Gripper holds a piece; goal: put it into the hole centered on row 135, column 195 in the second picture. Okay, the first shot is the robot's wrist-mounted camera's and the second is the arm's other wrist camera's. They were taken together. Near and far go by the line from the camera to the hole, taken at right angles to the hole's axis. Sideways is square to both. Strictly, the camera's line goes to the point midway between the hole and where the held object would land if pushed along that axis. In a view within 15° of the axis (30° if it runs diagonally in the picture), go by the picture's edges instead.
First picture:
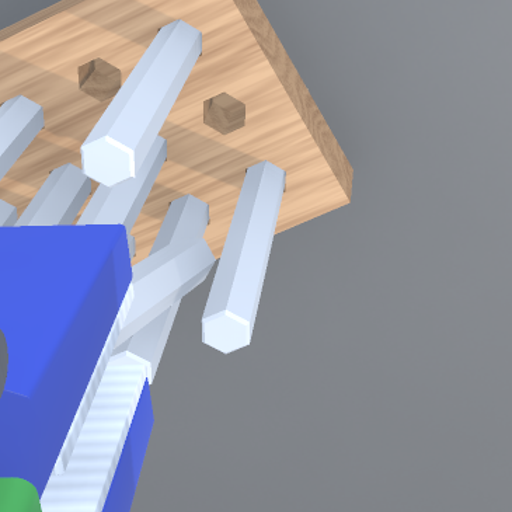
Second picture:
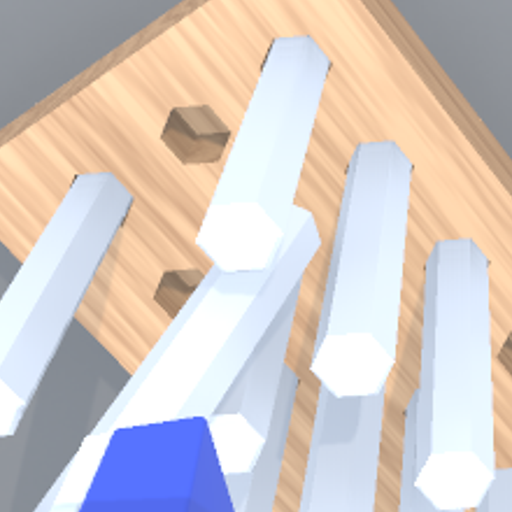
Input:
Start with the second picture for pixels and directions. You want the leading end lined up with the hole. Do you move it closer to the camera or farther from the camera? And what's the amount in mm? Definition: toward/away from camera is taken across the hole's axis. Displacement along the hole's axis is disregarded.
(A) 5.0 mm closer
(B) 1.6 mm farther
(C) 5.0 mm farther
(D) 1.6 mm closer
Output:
C

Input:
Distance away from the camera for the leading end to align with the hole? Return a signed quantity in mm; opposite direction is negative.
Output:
5.0

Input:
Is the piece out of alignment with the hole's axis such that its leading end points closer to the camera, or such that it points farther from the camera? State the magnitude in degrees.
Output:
18° closer
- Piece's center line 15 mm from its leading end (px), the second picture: [214, 332]
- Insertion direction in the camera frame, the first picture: [-0.02, -0.41, 0.91]
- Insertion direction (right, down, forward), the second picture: [-0.05, -0.42, 0.91]
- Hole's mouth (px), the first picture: [224, 113]

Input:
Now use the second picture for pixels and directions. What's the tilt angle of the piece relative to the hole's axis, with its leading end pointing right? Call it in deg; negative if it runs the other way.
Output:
12
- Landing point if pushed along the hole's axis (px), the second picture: [313, 131]
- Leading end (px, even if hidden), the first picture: [193, 258]
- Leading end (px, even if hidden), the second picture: [288, 224]
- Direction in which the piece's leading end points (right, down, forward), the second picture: [0.27, -0.57, 0.77]

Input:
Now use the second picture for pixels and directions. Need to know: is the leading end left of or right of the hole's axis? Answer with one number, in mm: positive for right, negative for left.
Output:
11.4

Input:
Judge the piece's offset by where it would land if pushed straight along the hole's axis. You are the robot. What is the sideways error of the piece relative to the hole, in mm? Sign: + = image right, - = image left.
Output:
+11.4 mm
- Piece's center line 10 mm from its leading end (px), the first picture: [166, 276]
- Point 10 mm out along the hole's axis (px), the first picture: [212, 142]
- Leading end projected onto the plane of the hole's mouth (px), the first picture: [220, 181]
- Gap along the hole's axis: 22.1 mm

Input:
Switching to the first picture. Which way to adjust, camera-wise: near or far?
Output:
Near.

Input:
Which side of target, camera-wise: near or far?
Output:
Far.
